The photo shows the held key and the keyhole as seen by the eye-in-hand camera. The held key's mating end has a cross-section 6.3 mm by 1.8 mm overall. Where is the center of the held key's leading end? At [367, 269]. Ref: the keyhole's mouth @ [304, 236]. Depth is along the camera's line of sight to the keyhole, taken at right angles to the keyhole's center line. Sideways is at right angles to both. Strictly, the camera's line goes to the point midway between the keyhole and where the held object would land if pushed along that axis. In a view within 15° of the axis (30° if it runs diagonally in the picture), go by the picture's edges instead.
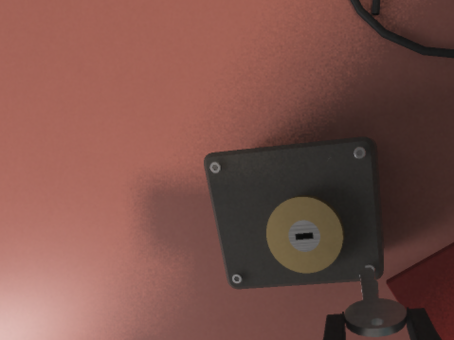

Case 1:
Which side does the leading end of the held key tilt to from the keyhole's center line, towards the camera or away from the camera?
Towards
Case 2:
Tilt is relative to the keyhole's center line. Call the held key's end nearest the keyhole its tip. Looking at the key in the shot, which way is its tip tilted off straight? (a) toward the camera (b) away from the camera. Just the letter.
a
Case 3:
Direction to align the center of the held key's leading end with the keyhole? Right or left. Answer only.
Left
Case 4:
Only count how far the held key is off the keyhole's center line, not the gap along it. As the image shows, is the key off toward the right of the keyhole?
Yes
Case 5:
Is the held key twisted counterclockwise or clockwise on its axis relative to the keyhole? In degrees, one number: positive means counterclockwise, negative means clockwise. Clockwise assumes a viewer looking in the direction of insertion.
-2.0
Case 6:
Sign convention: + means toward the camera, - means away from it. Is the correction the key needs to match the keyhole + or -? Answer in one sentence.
The correction is +.
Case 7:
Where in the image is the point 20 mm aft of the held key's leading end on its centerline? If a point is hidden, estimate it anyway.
[371, 292]
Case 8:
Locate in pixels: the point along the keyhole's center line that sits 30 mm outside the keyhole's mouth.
[286, 256]
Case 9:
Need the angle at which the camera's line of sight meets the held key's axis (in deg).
23.2
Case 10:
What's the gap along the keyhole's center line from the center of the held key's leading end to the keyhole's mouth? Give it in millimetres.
1 mm
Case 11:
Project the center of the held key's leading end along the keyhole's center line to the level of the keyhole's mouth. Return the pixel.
[367, 268]
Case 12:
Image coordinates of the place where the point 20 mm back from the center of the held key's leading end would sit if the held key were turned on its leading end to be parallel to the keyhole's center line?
[364, 286]
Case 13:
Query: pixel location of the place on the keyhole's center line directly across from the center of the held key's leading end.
[303, 236]
